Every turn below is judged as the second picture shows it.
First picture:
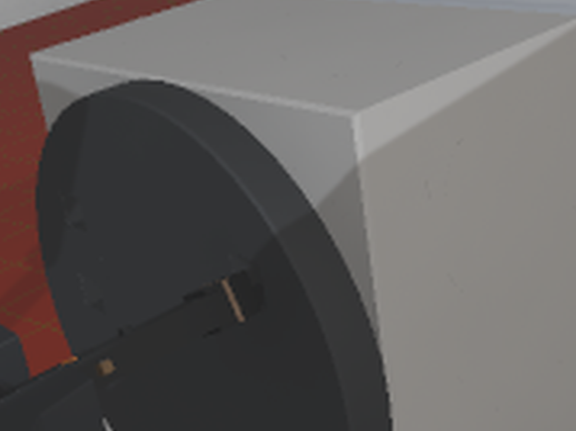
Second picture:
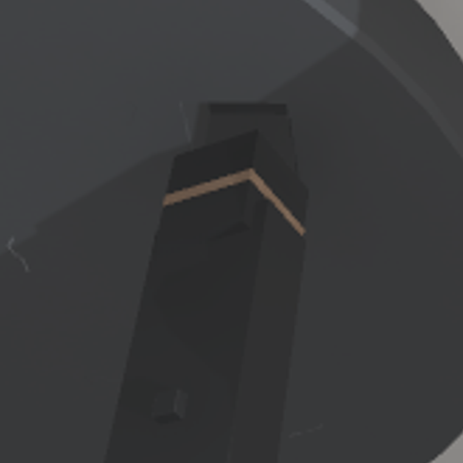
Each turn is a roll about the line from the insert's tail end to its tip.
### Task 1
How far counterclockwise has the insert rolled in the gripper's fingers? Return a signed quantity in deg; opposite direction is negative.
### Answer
25
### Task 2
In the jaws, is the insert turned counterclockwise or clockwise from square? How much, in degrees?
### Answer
25° counterclockwise
